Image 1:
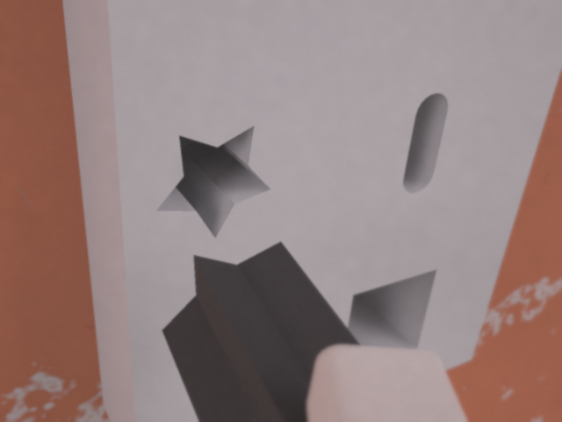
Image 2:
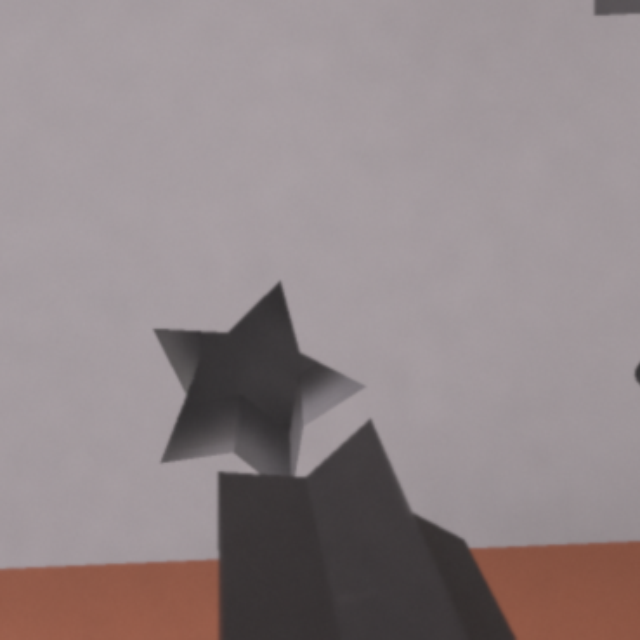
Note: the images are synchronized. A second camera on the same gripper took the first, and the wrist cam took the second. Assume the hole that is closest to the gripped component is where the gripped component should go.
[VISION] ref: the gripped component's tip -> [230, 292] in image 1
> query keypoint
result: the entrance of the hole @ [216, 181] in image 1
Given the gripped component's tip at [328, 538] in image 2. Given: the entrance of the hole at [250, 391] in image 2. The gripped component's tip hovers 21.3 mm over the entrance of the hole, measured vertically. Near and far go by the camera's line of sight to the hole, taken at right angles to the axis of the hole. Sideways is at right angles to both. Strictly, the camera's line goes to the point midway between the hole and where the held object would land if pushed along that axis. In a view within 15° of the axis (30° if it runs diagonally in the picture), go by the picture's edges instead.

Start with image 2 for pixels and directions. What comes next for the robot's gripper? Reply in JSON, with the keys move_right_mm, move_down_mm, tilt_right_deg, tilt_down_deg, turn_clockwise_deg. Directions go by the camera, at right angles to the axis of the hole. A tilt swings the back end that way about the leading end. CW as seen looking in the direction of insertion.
{"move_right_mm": -6.7, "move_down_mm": -7.1, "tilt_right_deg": -3, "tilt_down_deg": -4, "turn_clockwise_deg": -2}
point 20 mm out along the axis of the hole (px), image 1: [274, 238]
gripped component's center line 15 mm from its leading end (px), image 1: [273, 368]
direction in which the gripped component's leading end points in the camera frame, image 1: [-0.42, -0.52, 0.75]
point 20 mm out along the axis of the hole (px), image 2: [242, 444]
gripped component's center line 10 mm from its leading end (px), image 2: [342, 596]
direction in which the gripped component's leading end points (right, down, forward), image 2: [-0.05, -0.15, 0.99]
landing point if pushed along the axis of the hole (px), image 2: [319, 464]
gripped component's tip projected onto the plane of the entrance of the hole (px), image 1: [175, 222]

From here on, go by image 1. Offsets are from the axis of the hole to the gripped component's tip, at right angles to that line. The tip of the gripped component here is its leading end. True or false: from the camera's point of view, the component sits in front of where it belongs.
False

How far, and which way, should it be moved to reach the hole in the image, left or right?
9.8 mm right
